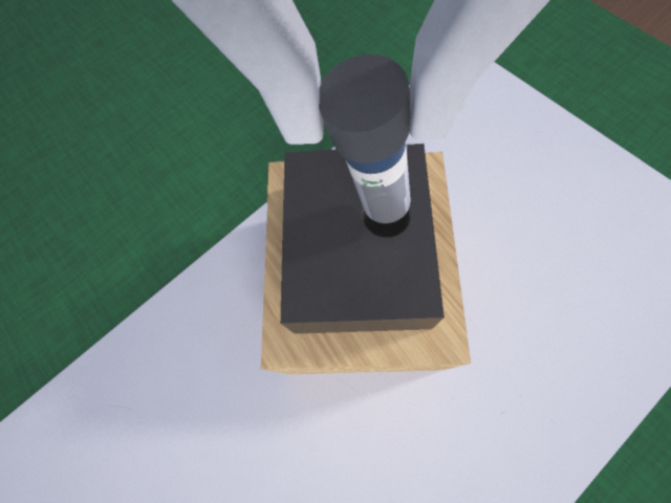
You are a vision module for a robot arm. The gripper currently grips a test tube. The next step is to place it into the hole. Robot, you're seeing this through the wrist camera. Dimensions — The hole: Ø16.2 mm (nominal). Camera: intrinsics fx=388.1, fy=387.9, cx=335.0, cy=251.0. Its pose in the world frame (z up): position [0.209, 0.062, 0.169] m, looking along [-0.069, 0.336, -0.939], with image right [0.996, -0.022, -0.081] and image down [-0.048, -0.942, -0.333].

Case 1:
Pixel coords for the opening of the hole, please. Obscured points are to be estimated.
(386, 214)
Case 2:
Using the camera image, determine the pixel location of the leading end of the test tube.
(386, 202)
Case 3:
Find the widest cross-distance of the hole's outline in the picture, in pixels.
46 px
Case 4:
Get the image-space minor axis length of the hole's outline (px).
42 px
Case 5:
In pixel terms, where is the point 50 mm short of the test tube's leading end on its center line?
(364, 104)
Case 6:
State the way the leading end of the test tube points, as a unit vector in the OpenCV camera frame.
[0.21, 0.29, 0.93]
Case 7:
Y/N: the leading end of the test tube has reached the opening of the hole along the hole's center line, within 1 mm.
no
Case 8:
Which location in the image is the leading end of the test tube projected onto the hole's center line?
(387, 204)
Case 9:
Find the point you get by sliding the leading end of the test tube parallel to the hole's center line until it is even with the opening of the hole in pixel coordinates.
(385, 212)
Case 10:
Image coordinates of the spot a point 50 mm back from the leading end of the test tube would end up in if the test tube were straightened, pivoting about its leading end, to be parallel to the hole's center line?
(396, 94)
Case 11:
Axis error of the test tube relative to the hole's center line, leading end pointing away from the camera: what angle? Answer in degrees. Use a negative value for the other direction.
3
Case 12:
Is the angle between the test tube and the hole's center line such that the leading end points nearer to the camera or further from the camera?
further
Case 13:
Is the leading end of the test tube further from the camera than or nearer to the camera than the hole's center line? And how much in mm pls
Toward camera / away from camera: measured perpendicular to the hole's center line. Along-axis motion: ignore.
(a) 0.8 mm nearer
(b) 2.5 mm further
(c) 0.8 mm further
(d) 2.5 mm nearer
c
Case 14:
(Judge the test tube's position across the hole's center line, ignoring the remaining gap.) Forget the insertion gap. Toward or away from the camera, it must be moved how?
Toward the camera
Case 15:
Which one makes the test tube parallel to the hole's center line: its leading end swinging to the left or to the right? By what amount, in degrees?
left, 7°
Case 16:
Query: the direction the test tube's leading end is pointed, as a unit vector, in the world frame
[0.14, 0.03, -0.99]
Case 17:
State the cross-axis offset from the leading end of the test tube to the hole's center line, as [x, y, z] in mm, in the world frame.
[0.1, -0.8, 0.0]
